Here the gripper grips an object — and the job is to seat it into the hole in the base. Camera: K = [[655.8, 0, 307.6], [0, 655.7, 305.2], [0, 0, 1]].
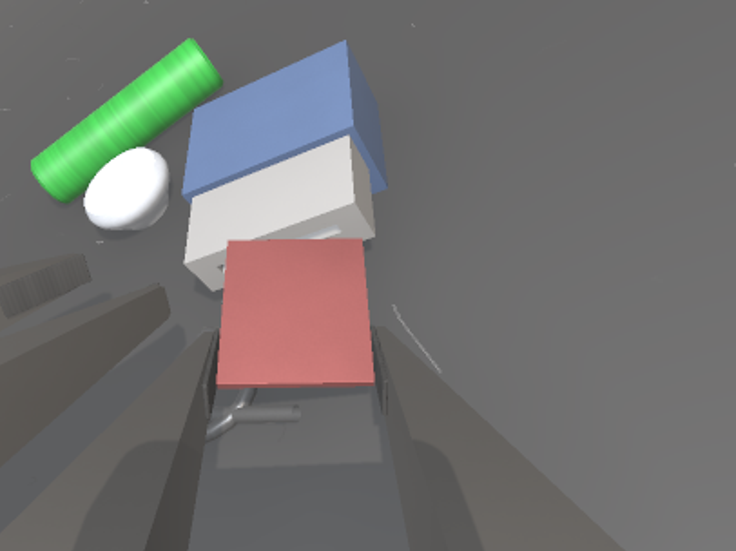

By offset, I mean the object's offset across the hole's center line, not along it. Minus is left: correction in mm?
-5 mm
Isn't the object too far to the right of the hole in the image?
Yes
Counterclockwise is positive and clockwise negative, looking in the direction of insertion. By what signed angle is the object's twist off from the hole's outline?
-26°
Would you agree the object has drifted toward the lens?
Yes
